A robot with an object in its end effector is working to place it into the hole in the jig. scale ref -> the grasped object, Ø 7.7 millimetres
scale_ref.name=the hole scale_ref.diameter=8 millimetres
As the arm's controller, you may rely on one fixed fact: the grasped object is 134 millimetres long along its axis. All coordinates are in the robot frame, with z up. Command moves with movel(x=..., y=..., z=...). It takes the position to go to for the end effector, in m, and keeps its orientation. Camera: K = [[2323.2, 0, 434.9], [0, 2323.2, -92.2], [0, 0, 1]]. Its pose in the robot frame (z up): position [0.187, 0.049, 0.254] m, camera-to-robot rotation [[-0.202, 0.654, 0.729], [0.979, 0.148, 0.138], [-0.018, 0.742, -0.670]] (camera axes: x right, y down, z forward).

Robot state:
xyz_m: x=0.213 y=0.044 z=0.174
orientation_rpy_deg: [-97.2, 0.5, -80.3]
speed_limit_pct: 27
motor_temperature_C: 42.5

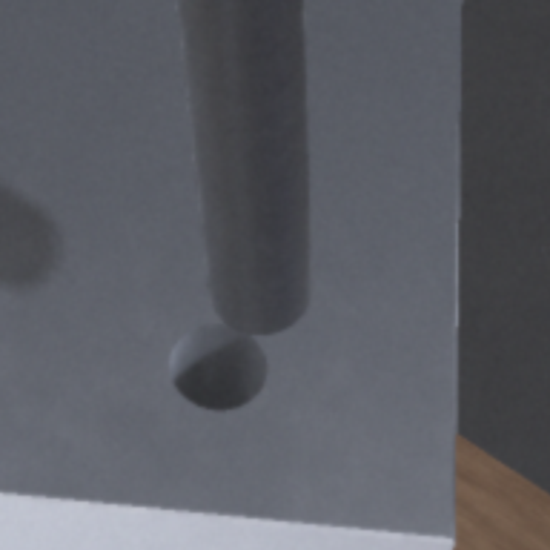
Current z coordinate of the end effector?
0.174
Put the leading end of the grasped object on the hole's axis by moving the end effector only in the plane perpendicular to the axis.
movel(x=0.213, y=0.043, z=0.170)
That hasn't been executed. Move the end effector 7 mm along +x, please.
movel(x=0.220, y=0.044, z=0.174)
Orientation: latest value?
[-97.2, 0.5, -80.3]
